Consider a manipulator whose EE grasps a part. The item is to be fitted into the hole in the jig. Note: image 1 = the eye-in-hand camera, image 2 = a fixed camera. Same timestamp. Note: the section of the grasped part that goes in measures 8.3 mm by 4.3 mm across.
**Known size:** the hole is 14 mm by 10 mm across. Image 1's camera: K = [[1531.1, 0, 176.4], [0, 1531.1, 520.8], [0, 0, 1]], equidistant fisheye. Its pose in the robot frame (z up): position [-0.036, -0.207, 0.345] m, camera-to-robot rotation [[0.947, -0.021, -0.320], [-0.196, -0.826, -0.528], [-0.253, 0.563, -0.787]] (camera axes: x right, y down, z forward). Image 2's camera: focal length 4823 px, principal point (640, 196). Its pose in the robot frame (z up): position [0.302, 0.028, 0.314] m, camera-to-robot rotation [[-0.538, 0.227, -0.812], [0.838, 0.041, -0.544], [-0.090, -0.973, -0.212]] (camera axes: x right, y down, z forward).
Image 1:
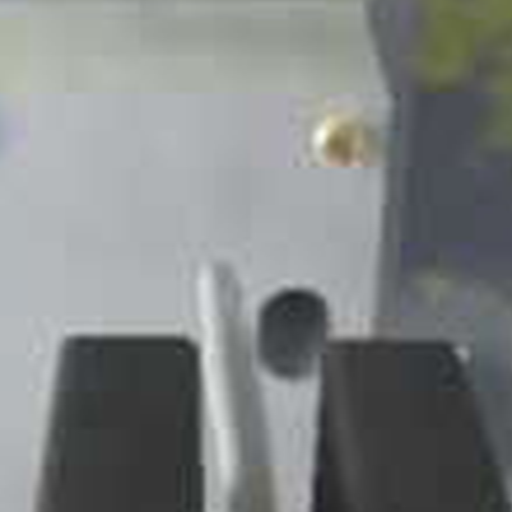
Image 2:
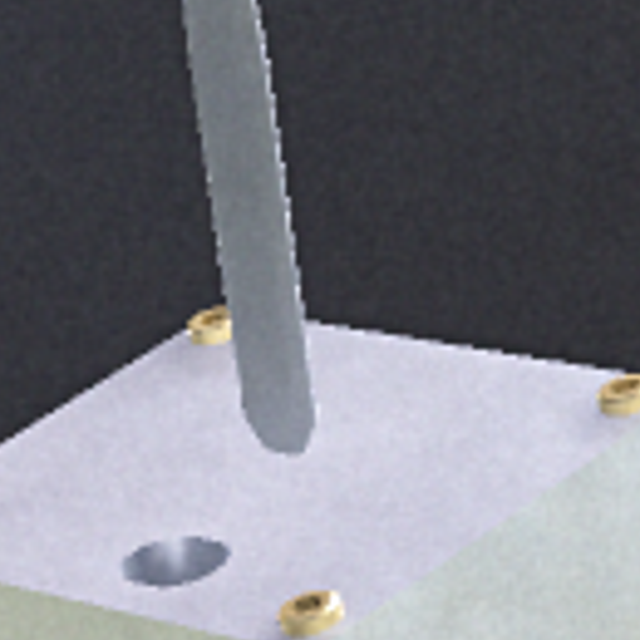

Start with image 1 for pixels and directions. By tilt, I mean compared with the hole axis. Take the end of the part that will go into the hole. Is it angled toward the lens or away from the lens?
Away from the lens

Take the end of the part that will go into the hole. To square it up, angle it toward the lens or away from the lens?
Toward the lens

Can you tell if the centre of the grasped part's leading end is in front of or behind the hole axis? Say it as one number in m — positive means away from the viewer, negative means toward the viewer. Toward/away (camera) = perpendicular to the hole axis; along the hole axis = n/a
-0.013

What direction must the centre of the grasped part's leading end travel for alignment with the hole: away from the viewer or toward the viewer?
away

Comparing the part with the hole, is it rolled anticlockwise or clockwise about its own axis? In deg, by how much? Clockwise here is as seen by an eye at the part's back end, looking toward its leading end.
20° anticlockwise

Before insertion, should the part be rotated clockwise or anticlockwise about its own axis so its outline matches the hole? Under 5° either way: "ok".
clockwise

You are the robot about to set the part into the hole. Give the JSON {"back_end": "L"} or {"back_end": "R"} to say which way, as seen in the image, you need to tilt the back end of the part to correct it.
{"back_end": "L"}

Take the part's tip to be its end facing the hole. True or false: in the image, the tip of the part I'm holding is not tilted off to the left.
False
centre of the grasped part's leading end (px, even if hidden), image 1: (222, 287)
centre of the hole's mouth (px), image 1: (294, 335)
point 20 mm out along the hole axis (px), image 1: (302, 415)
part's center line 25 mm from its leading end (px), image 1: (229, 339)
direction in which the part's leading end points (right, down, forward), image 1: [0.00, -0.36, 0.93]
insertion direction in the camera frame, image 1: [0.02, -0.58, 0.81]
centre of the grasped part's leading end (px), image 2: (285, 446)
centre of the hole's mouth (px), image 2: (174, 561)
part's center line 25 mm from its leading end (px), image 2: (256, 250)
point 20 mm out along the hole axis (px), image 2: (120, 397)
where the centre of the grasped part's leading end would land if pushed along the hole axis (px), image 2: (312, 533)
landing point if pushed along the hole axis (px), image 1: (222, 249)

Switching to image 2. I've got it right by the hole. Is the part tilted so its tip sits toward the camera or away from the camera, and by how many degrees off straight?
Tip away from the camera, 13°

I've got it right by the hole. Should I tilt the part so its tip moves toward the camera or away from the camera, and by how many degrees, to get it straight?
Tip toward the camera, 13°

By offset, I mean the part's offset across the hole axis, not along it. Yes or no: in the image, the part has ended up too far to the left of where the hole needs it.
No

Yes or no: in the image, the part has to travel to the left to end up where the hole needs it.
Yes
